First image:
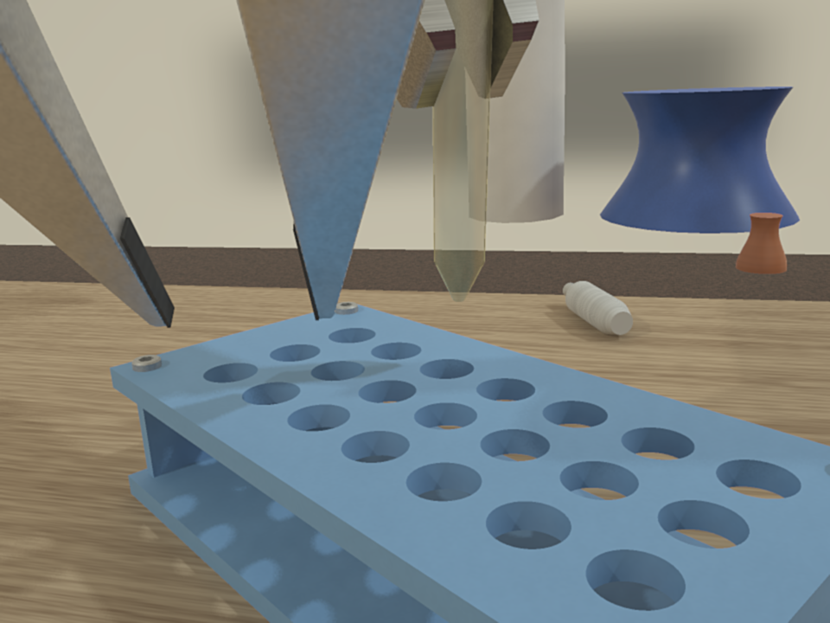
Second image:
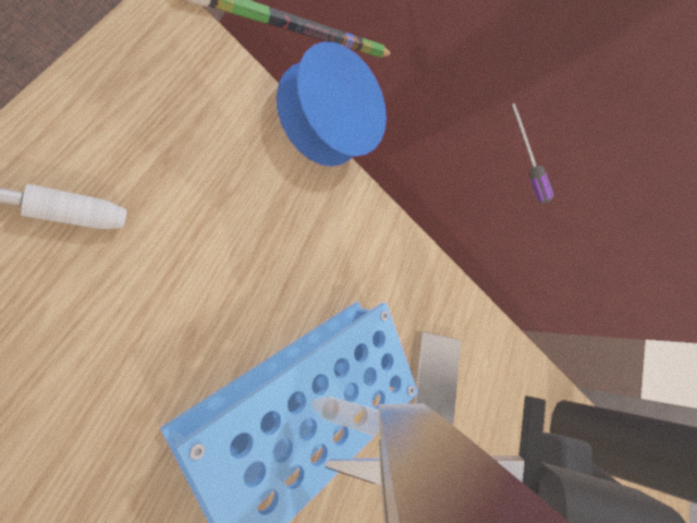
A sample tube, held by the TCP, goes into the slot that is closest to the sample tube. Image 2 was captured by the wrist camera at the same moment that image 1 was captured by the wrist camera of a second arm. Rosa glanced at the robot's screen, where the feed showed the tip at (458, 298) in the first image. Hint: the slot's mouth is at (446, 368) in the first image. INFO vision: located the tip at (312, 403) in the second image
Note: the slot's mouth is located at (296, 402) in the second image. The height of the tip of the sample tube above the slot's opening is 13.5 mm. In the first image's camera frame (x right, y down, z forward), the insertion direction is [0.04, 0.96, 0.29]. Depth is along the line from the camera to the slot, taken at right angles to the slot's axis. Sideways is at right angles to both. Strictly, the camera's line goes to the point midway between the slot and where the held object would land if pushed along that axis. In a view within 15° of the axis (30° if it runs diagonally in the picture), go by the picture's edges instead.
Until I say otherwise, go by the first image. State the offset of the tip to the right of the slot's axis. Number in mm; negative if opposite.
+3
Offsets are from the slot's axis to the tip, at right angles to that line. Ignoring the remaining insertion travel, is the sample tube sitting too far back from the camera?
Yes.
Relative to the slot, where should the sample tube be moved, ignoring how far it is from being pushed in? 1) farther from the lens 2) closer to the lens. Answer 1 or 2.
2
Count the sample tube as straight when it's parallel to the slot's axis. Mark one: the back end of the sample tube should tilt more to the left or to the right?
left
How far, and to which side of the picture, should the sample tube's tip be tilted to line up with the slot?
1.5° to the right
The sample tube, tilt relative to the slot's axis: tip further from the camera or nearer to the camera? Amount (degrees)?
14.8 degrees further
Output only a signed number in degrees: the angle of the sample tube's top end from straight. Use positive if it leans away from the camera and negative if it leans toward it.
-14.8
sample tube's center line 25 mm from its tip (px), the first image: (460, 172)
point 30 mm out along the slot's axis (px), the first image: (442, 212)
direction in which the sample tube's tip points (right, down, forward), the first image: [0.02, 0.85, 0.53]
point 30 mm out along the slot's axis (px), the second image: (335, 419)
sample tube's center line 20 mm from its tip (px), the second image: (348, 414)
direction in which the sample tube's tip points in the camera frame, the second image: [-0.80, 0.00, 0.60]
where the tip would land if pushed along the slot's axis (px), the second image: (296, 396)
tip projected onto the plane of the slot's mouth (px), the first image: (460, 366)
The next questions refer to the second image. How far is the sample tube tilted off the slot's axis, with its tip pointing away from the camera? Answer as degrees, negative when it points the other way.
-14.4
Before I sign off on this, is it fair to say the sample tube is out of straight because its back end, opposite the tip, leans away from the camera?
Yes
